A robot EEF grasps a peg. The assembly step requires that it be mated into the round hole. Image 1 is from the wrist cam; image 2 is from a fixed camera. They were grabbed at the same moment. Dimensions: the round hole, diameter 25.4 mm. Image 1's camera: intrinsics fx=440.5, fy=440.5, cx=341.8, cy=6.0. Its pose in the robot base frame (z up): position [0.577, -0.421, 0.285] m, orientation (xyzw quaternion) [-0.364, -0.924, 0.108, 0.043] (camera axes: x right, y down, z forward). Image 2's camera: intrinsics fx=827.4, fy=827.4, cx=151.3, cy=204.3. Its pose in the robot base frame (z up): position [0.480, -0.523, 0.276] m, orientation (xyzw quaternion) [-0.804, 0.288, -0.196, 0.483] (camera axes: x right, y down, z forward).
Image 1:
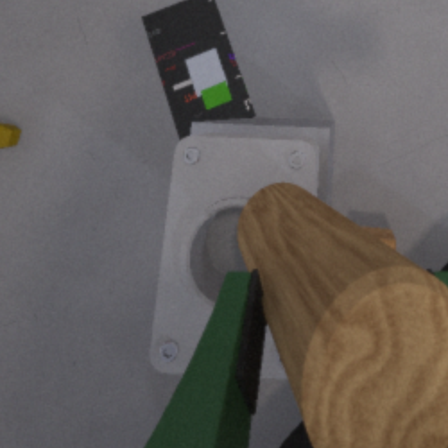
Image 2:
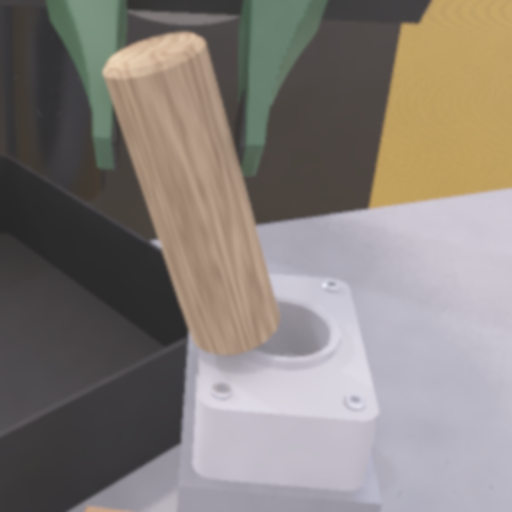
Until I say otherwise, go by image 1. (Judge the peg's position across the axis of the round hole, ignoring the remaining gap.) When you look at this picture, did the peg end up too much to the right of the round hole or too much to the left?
right
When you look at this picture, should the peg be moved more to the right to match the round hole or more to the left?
left
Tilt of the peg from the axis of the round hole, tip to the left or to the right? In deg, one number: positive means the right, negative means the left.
-19
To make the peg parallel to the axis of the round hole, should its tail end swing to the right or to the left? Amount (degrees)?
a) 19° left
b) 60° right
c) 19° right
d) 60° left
a
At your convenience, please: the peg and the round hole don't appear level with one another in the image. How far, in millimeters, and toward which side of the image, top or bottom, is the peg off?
Toward the top, 9 mm
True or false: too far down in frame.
False
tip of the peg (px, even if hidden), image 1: [278, 225]
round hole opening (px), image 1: [234, 256]
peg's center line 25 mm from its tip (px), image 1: [300, 252]
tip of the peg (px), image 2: [236, 329]
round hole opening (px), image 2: [282, 325]
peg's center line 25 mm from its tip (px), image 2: [211, 246]
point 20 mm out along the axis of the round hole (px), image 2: [290, 260]
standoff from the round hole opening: 4 mm
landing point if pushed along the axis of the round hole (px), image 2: [235, 343]
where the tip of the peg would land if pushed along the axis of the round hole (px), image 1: [281, 222]
